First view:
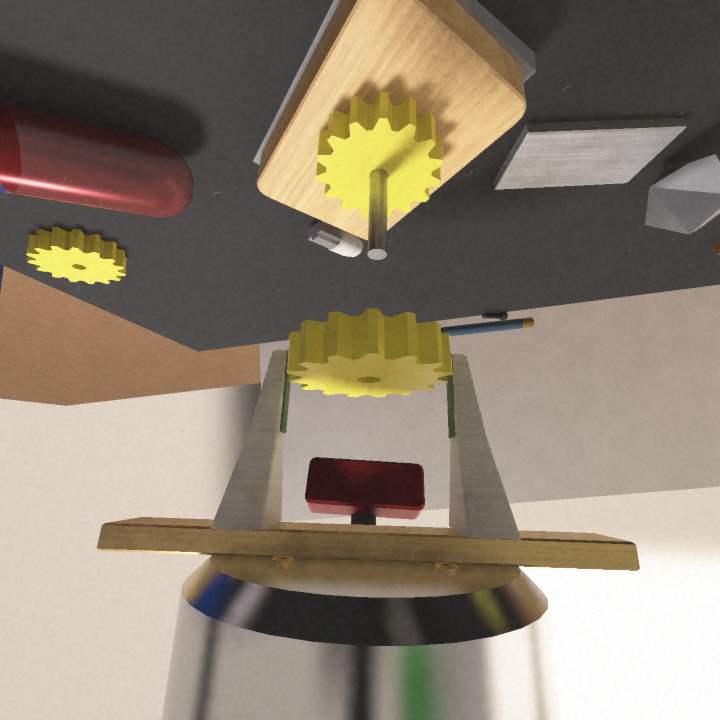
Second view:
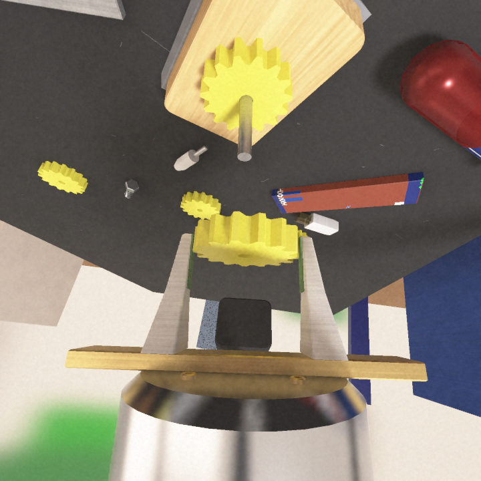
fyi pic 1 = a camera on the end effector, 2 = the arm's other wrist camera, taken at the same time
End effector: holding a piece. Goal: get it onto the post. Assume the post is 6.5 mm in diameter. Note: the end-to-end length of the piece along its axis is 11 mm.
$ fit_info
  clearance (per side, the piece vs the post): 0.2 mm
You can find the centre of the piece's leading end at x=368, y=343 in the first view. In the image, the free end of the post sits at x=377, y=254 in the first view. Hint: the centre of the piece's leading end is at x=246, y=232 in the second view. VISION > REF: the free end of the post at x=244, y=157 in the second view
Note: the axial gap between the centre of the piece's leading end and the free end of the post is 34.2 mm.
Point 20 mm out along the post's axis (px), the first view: x=376, y=309
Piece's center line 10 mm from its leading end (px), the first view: x=369, y=376
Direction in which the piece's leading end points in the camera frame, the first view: [0.00, -0.95, 0.31]
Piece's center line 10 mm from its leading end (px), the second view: x=245, y=253
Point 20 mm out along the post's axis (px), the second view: x=243, y=196
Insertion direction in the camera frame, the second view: [0.03, -0.96, 0.29]
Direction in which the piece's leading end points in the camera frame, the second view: [0.06, -0.95, 0.29]
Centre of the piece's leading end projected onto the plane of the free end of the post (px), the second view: x=248, y=165
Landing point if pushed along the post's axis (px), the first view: x=371, y=242
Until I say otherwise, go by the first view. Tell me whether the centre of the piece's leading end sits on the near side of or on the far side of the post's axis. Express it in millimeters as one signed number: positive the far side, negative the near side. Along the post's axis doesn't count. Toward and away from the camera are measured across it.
-6.8
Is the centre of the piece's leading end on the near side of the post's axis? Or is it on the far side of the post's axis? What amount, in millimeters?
Near side, 6.8 mm
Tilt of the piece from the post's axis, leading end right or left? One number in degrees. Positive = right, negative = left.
-2
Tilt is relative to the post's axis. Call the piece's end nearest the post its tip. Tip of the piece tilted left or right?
Left
